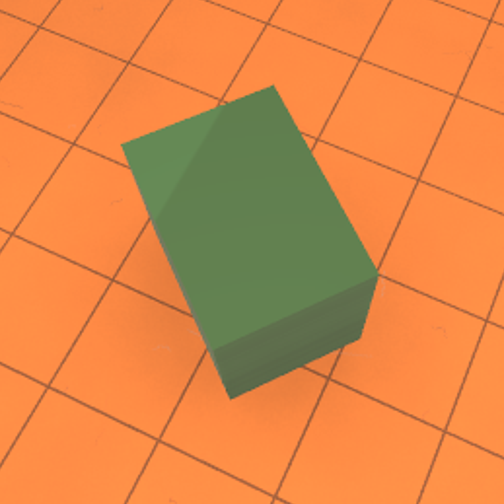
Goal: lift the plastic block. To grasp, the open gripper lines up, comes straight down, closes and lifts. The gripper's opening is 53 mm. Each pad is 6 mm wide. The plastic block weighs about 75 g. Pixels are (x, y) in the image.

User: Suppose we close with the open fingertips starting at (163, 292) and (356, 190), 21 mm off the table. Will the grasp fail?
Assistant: No
